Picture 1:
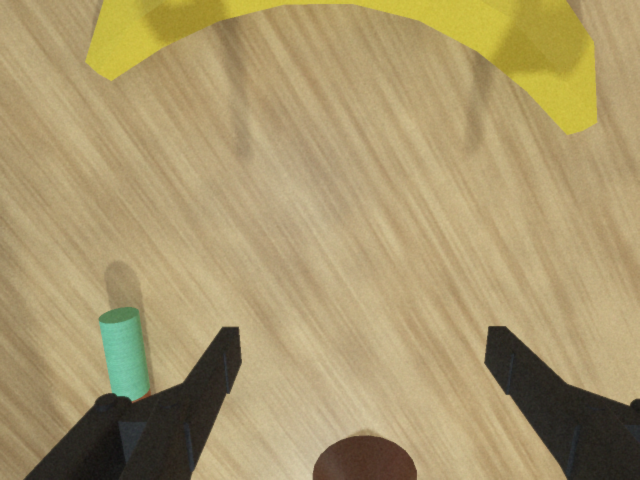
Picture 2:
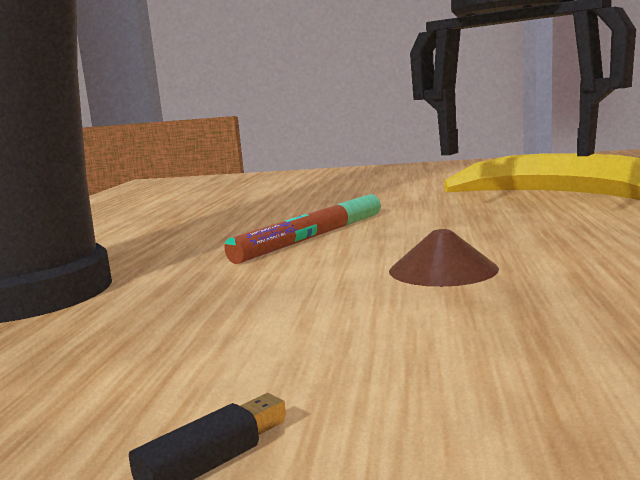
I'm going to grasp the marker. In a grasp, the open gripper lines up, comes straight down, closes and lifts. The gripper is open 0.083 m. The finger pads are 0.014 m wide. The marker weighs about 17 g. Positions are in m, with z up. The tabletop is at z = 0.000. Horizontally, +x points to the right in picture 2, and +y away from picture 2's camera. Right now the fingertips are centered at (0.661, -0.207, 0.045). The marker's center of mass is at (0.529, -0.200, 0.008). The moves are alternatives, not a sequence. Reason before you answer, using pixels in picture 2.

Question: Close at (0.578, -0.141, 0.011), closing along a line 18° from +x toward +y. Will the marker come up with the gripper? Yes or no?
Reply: Open fingertips: (325, 207) and (426, 192)
Their height above the table: 0.011 m
Way in: clear.
The fingers overlap it by 0.006 m from their tips.
They only catch its edge, so the first finger pushes it aside.
Answer: No

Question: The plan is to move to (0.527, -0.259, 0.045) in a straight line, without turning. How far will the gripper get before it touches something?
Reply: Path of the gripper's tip: (513, 154) to (300, 183)
Height above the table: 0.045 m to 0.045 m
Nothing is in the way.
Answer: All the way

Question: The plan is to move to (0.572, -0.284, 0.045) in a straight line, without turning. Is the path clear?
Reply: Path of the gripper's tip: (513, 154) to (385, 183)
Height above the table: 0.045 m to 0.045 m
Nothing is in the way.
Answer: Yes

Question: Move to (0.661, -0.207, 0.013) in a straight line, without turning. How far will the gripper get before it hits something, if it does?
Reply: Path of the gripper's tip: (513, 154) to (513, 203)
Height above the table: 0.045 m to 0.013 m
Nothing is in the way.
Answer: All the way

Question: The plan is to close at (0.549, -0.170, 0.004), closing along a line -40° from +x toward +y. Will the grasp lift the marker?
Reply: Open fingertips: (297, 214) and (389, 223)
Their height above the table: 0.004 m
Way in: clear.
The fingers overlap it by 0.012 m from their tips.
Width at the pads: 0.015 m
Once gripped, the pads press on it head-on.
Weight: about 17 g
Center of mass: (311, 224), 0.033 m horizontally from the middle of where it's gripped
The pads can hold that.
Answer: Yes

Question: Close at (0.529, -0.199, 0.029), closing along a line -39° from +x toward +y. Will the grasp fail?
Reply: Open fingertips: (263, 191) and (360, 196)
Their height above the table: 0.029 m
Way in: clear.
Between the pads: nothing. They close 0.013 m short of it.
Answer: Yes

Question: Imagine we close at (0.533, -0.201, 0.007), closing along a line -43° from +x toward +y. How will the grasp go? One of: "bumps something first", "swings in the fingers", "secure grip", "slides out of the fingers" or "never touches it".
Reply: Open fingertips: (274, 220) and (366, 232)
Their height above the table: 0.007 m
Way in: clear.
The fingers overlap it by 0.009 m from their tips.
Width at the pads: 0.015 m
Once gripped, the pads press on it head-on.
Weight: about 17 g
Center of mass: (311, 224), 0.002 m horizontally from the middle of where it's gripped
The pads can hold that.
Answer: secure grip

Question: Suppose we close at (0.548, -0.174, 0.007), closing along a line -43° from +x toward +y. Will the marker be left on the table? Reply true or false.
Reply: Open fingertips: (296, 212) and (385, 221)
Their height above the table: 0.007 m
Way in: clear.
The fingers overlap it by 0.009 m from their tips.
Width at the pads: 0.016 m
Once gripped, the pads press on it head-on.
Weight: about 17 g
Center of mass: (311, 224), 0.031 m horizontally from the middle of where it's gripped
The pads can hold that.
Answer: false
